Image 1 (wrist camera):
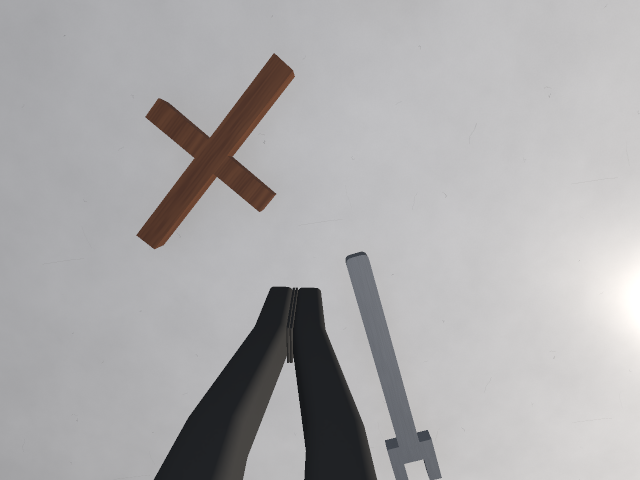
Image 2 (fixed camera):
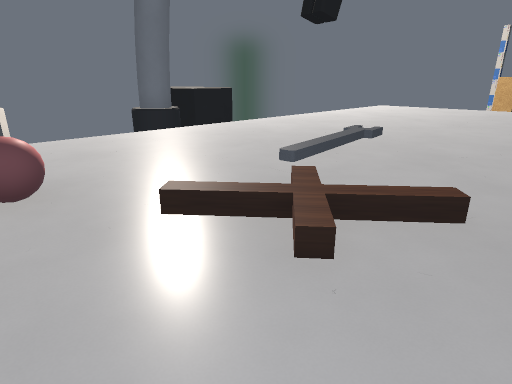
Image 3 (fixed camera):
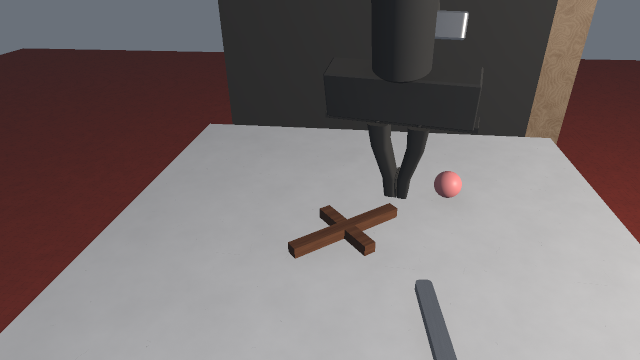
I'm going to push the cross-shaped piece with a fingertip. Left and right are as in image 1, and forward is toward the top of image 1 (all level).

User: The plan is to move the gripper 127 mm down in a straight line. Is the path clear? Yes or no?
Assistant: No
